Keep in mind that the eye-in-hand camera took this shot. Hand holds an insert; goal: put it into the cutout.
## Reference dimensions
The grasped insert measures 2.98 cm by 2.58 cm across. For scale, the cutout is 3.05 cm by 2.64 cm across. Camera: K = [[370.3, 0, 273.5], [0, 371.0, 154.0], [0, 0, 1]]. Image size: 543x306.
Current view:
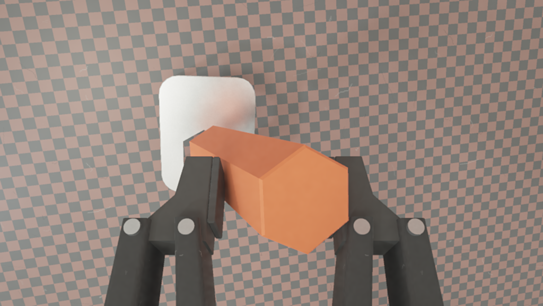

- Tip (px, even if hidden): (214, 153)
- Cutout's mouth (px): (204, 152)
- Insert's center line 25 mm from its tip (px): (226, 159)
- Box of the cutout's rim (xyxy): [183, 131, 224, 173]
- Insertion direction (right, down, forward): [-0.16, -0.26, 0.95]
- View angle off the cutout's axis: 15 deg
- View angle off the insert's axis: 14 deg
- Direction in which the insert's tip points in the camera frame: [-0.37, -0.12, 0.92]
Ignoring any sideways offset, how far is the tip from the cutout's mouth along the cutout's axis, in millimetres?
Hard to tell when looking along the axis: roughly 28 to 54 mm. A look from the side would help.
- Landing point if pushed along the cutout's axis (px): (214, 136)
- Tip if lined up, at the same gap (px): (202, 172)
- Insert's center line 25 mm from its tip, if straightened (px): (214, 166)
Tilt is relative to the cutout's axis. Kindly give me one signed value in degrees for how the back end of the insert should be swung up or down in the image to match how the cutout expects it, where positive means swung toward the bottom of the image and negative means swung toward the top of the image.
+7°
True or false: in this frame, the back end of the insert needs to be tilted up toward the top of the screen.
False
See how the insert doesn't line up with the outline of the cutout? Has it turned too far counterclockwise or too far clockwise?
counterclockwise
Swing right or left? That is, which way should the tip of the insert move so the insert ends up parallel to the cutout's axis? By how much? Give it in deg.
13 deg right
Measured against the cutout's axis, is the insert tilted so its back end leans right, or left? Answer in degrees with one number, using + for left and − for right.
-13
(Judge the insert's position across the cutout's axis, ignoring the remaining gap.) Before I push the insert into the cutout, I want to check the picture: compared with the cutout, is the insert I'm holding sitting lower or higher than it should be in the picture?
higher
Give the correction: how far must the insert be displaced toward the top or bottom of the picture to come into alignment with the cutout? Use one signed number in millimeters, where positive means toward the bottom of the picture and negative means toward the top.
+10.4 mm
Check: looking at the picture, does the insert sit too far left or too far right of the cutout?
Too far right
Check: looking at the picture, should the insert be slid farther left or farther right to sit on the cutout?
Farther left
